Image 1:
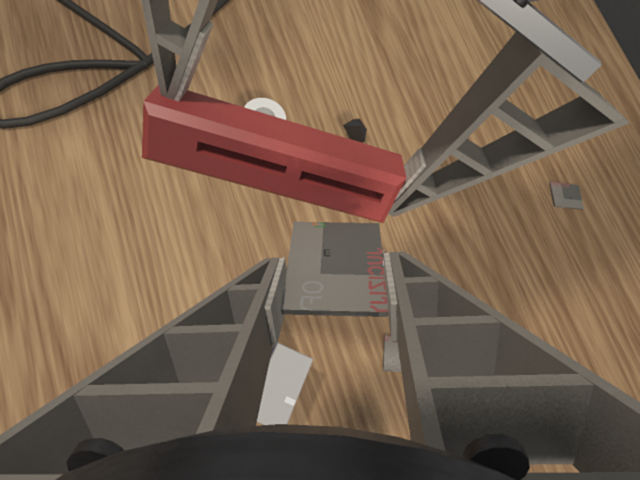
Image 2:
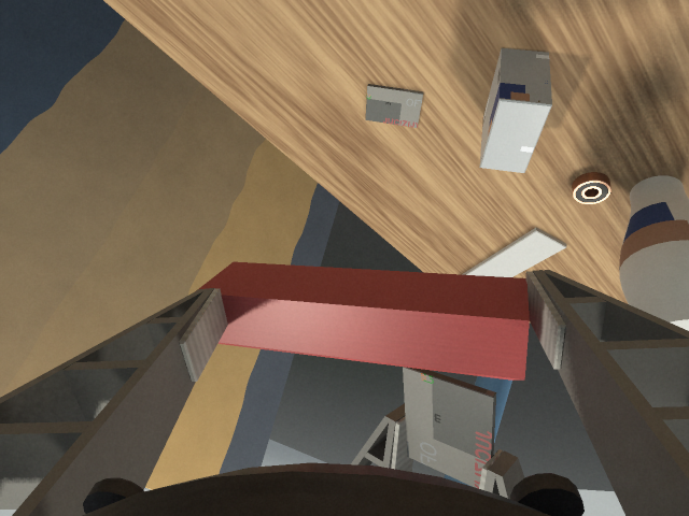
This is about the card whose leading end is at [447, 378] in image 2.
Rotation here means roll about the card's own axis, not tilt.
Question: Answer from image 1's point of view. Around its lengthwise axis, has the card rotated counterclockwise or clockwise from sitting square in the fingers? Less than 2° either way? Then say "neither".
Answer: Clockwise
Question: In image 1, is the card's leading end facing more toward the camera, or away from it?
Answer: Away
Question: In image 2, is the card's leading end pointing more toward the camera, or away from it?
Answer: Toward
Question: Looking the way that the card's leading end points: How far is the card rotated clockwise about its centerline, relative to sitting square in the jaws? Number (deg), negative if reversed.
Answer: +5
